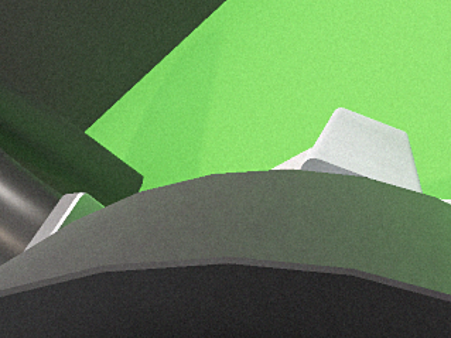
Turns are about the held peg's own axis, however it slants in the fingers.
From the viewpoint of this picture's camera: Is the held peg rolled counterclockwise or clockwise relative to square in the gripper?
clockwise
